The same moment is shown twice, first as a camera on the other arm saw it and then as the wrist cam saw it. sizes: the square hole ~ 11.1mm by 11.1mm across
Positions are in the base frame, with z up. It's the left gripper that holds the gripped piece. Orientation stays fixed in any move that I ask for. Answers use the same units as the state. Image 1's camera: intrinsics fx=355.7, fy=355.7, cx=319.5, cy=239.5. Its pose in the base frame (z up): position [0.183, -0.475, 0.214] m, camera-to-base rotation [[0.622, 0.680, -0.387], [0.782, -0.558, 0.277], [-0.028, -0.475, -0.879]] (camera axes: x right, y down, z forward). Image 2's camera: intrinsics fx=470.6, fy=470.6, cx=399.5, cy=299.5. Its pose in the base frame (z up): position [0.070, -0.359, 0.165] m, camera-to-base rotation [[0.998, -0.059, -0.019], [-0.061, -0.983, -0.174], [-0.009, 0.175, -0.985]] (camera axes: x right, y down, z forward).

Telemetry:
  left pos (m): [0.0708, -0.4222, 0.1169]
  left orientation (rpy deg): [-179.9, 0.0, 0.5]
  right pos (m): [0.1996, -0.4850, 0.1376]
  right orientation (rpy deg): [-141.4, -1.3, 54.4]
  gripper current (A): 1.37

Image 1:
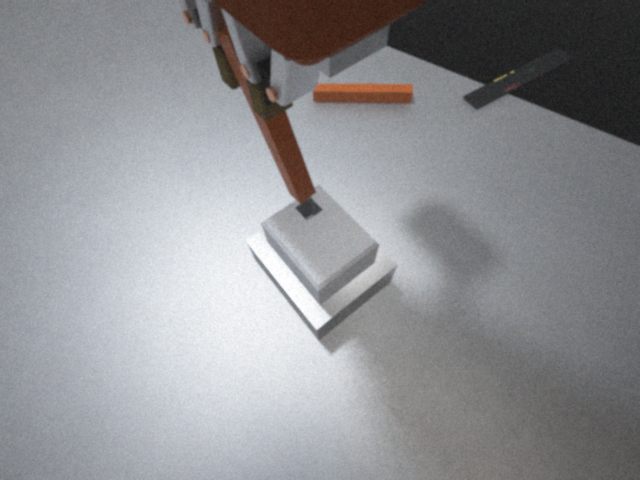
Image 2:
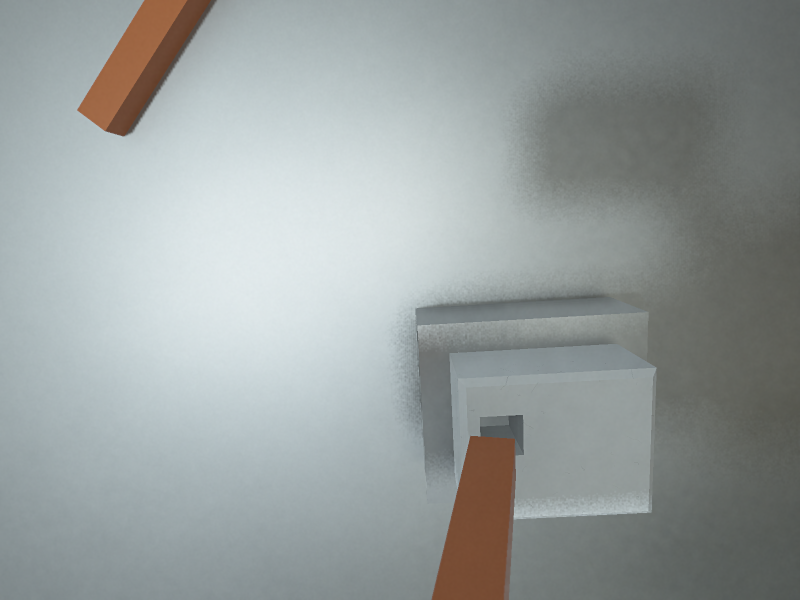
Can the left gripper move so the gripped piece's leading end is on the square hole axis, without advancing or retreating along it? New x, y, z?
[0.0749, -0.4221, 0.1169]
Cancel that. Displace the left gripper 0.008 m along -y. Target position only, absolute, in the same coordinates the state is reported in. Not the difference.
[0.0708, -0.4302, 0.1169]
